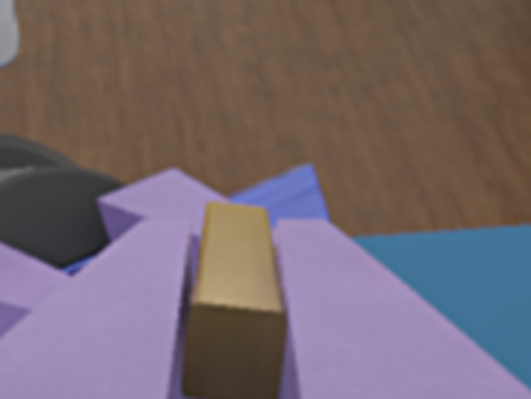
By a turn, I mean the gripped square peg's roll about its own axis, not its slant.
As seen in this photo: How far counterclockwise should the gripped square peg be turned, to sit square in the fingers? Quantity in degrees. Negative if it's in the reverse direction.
+7
